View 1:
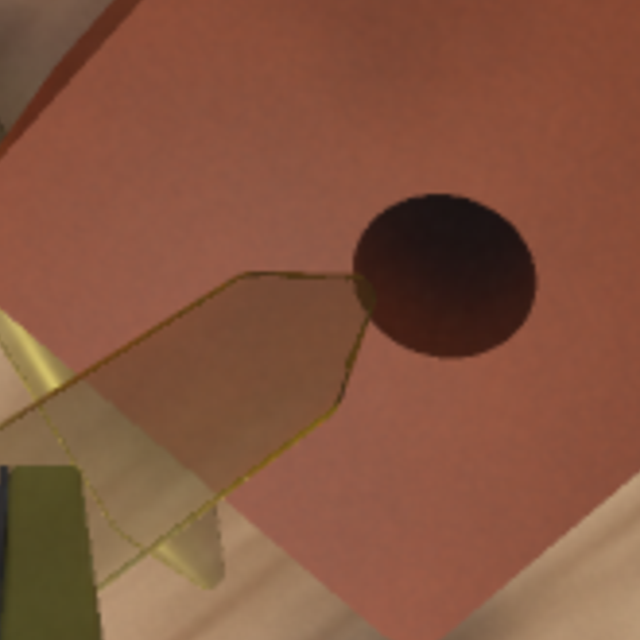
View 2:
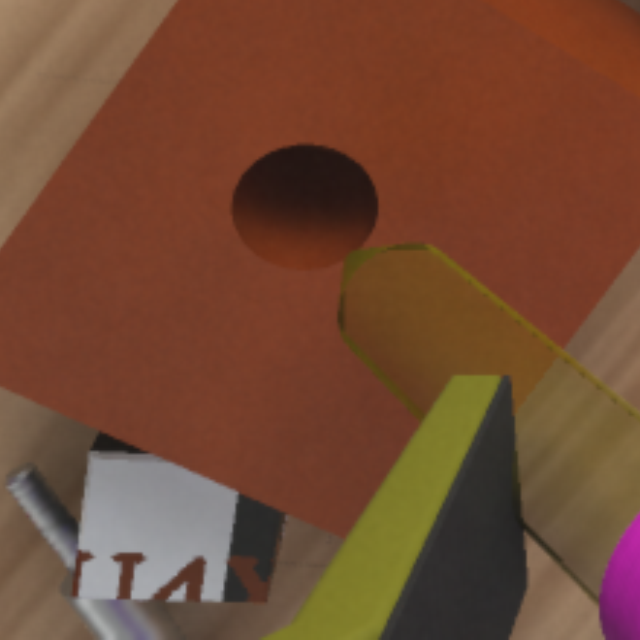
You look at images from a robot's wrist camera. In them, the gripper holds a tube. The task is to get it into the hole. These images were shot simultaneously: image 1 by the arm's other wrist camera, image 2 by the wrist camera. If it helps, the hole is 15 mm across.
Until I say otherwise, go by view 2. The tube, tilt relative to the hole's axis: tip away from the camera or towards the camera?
away
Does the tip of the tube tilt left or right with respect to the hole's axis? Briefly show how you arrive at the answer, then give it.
Tip at (357, 263)
50 mm back along its center line: (598, 484)
If it were straight, that would be at (279, 589)
The difference has a component of 286.4 px right
At about 13.49 px/mm, that's 286.4 / 13.49 = 21.2 mm
Its rear end leans asin(21.2 / 50) = 25° that way, so its tip points left
So: left
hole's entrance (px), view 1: (443, 277)
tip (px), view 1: (359, 292)
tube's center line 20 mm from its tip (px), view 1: (203, 400)
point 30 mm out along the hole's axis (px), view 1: (414, 483)
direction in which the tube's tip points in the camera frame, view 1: [0.66, -0.23, 0.72]
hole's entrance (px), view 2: (305, 207)
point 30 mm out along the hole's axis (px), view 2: (257, 353)
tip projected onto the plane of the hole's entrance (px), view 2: (366, 224)
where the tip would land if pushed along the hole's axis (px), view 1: (371, 239)
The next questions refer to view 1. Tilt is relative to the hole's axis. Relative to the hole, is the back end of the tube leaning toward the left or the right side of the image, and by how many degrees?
Toward the left side, 27 degrees
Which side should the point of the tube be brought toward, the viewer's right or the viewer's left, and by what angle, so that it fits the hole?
The viewer's left, 27°
